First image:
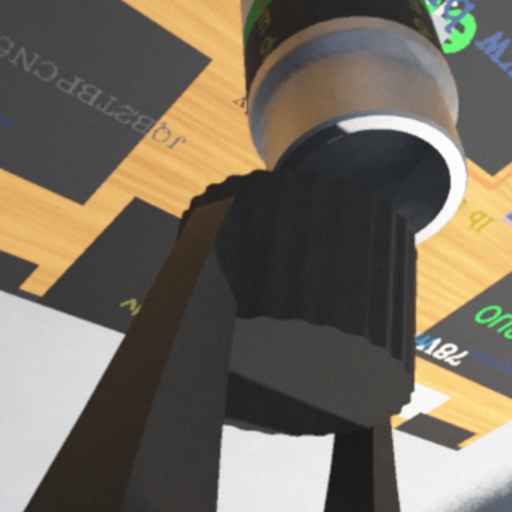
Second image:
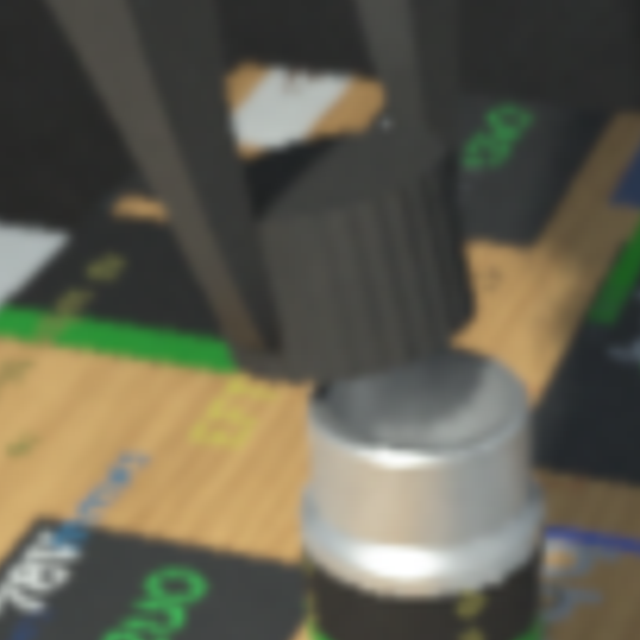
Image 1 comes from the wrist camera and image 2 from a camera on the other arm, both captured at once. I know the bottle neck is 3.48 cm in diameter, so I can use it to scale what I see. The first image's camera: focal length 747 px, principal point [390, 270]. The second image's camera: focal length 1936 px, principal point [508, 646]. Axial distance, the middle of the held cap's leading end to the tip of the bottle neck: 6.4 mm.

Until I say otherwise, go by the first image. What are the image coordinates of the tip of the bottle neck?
[370, 194]
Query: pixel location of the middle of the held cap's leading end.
[299, 248]
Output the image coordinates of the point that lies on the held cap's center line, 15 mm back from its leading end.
[289, 324]
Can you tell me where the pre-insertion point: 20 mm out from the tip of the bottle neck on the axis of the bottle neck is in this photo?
[388, 283]
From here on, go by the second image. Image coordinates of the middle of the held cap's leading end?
[354, 330]
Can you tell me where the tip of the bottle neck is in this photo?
[418, 396]
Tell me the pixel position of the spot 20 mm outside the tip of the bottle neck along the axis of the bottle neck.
[414, 280]
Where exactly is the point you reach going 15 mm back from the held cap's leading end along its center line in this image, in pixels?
[333, 239]
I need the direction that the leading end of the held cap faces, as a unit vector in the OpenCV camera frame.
[0.18, 0.84, 0.51]
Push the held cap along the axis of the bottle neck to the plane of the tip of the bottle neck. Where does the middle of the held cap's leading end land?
[356, 365]
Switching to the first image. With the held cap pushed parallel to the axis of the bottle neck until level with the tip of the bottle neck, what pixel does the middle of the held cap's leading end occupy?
[296, 221]
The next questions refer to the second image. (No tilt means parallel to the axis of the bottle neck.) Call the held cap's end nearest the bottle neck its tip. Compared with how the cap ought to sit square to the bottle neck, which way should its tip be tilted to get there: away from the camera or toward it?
Away from the camera
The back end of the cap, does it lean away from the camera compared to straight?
Yes
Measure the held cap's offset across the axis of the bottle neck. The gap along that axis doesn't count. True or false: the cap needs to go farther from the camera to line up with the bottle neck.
False
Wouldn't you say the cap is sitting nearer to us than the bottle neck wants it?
No
